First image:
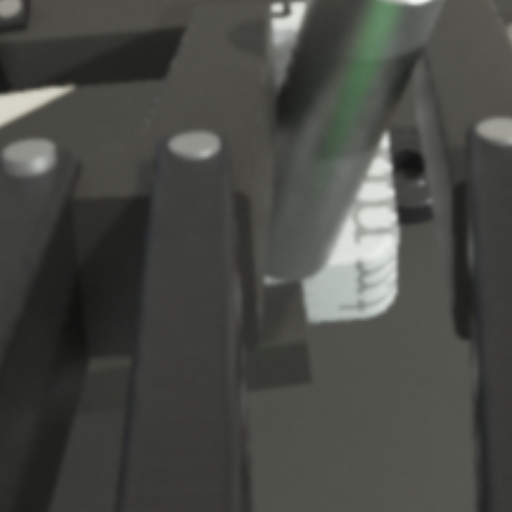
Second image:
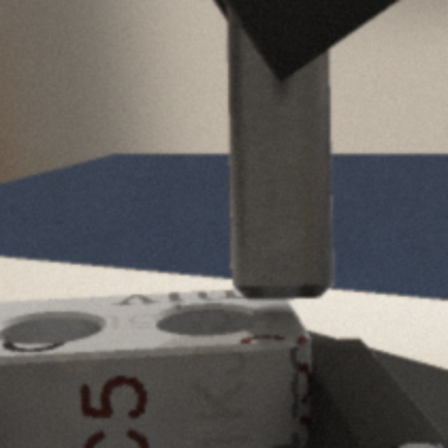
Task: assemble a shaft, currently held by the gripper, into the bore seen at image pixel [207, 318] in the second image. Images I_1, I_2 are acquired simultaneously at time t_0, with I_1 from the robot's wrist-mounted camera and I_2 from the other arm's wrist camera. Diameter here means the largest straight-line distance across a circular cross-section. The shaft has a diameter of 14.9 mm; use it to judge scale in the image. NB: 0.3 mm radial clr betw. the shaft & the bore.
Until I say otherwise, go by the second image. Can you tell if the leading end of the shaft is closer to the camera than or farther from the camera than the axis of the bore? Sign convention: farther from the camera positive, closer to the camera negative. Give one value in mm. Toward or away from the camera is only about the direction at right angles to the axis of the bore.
1.0
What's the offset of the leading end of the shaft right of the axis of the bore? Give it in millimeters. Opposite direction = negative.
11.2
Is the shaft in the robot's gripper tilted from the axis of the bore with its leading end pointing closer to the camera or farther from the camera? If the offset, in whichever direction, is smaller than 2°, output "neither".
closer
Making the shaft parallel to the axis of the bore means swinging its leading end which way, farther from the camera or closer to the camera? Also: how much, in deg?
13° farther
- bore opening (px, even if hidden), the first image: (283, 184)
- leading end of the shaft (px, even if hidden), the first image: (284, 241)
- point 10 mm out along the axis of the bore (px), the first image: (279, 149)
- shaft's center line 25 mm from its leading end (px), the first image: (316, 155)
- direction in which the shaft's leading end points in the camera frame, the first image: [-0.21, 0.64, 0.74]
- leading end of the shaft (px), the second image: (283, 298)
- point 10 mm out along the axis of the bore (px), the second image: (205, 253)
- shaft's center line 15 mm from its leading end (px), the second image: (281, 196)
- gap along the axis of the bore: 2.6 mm
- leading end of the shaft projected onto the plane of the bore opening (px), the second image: (283, 315)
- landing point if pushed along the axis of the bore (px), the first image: (285, 249)
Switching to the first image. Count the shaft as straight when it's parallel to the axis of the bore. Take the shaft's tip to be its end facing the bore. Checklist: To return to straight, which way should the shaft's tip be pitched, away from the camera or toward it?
The tip should be pitched 3° toward the camera.
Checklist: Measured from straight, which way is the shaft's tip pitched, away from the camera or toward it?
The tip is pitched 3° away from the camera.
